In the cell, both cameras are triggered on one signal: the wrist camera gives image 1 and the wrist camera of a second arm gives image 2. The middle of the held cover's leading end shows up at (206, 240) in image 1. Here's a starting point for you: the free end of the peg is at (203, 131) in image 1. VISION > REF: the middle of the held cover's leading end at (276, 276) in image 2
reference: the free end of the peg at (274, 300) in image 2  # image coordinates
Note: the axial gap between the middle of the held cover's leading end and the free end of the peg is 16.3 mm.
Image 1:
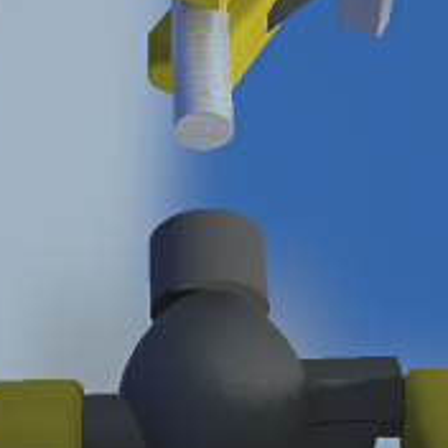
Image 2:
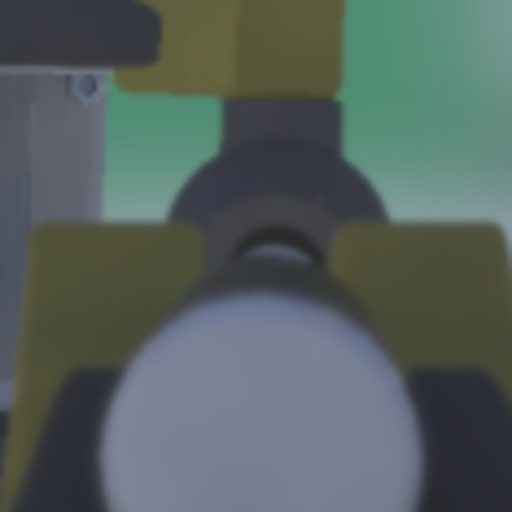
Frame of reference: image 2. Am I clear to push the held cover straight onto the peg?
Yes. It's lined up and straight, so guide it straight on.
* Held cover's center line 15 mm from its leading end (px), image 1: (211, 353)
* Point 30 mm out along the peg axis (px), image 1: (212, 342)
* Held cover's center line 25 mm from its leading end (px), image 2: (278, 252)
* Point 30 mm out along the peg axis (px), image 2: (277, 263)
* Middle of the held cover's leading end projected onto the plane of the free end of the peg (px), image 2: (275, 297)
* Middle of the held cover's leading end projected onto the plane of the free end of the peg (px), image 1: (202, 131)
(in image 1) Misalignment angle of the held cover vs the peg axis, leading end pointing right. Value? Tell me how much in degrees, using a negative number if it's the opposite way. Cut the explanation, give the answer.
0
